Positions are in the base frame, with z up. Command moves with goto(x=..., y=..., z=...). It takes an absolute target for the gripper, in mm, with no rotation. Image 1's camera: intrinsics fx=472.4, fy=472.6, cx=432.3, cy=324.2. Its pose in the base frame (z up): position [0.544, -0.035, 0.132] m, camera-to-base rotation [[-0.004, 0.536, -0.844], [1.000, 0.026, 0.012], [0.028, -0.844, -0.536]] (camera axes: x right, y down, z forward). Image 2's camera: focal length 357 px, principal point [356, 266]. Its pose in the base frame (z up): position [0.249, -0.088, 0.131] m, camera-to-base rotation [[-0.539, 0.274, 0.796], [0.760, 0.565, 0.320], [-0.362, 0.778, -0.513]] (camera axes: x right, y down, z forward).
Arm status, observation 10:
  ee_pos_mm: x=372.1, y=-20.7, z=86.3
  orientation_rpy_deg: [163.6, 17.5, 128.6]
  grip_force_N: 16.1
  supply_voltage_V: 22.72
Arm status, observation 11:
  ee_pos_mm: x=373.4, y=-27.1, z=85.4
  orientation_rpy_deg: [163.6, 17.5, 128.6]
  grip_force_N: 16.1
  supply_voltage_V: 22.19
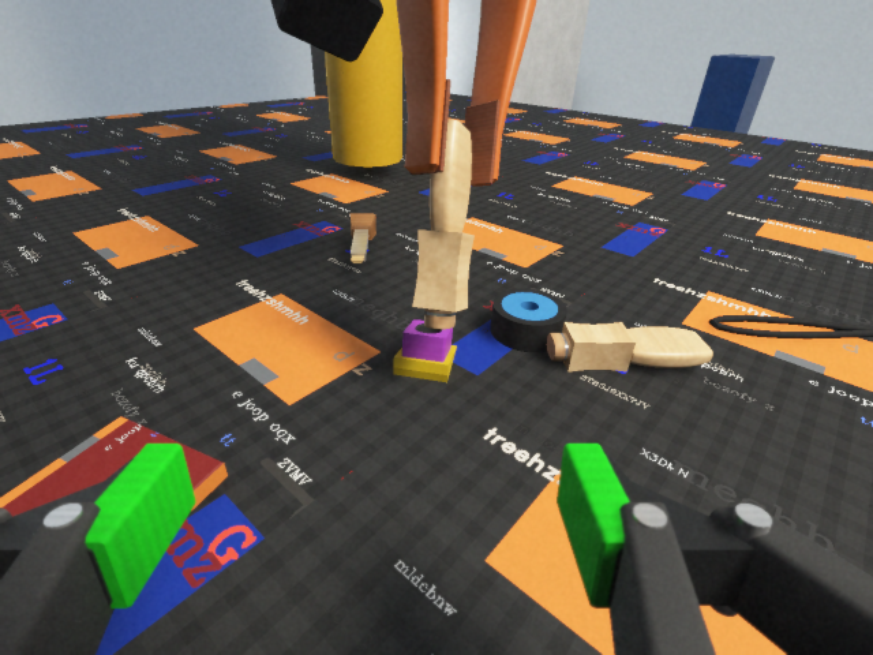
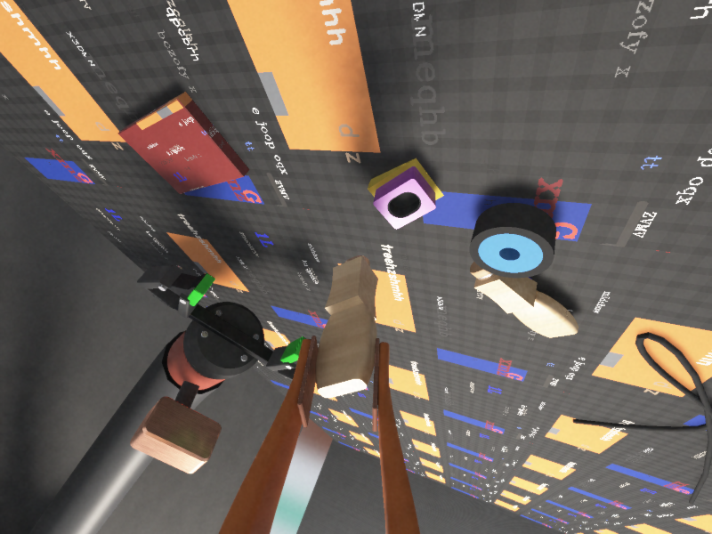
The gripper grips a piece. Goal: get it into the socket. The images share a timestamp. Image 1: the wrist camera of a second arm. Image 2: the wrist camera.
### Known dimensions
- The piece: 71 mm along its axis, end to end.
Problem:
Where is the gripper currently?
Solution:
x=373.4, y=-27.1, z=85.4

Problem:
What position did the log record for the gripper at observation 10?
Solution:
x=372.1, y=-20.7, z=86.3

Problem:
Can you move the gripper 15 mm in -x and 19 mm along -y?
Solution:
goto(x=358.4, y=-46.1, z=85.4)
